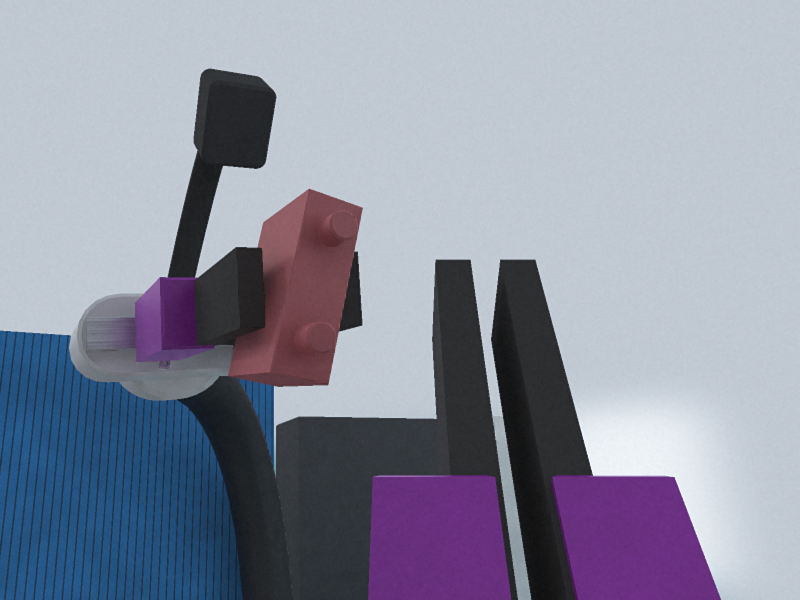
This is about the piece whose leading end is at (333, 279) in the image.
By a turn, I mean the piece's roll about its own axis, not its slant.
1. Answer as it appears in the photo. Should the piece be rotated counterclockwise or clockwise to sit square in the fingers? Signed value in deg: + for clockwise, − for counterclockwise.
-15

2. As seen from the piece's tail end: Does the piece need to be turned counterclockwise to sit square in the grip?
no

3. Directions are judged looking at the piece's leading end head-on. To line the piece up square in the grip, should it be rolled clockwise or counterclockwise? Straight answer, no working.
counterclockwise
